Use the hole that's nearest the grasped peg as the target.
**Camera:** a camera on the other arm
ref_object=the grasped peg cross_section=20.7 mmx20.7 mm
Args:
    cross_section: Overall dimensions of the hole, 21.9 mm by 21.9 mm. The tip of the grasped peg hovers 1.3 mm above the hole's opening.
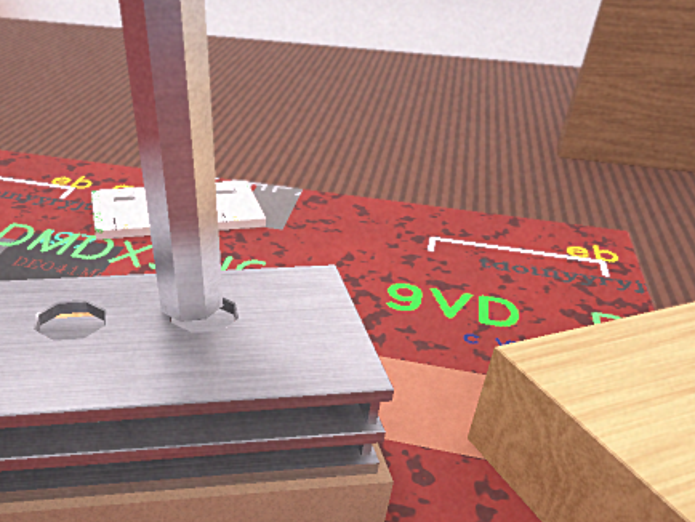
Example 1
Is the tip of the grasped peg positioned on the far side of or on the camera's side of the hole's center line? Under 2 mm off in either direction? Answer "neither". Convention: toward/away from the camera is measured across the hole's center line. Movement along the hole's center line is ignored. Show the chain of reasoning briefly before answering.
Tip at (191, 302), hole at (203, 312)
Gap along the axis ≈ 1.3 mm
Pushed straight in, it lands at (191, 305)
Its miss has a component of 6.7 px away from the camera
Scale that way ≈ 1.62 px/mm
Offset = 6.7 / 1.62 = 4.1 mm
=> far side
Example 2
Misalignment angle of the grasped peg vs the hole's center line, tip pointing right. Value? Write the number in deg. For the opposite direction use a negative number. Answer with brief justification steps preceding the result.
Tip at (191, 302)
50 mm back along its center line: (178, 166)
If it were straight, that would be at (188, 159)
The difference has a component of 10.0 px left
At about 3.42 px/mm, that's 10.0 / 3.42 = 2.9 mm
Its upper end leans asin(2.9 / 50) = 3° that way, so its tip points right
=> 3
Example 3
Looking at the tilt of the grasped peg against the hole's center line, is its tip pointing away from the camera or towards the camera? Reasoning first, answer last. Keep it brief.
If it were straight, the grasped peg would be seen about 57° from end-on
It's seen about 52° from end-on
Its upper end leans 57 - 52 = 5° towards the camera, so its tip points away from the camera
=> away
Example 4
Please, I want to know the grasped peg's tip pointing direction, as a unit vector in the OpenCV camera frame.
[0.04, 0.72, 0.69]
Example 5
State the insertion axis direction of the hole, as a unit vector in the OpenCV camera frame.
[-0.01, 0.79, 0.61]
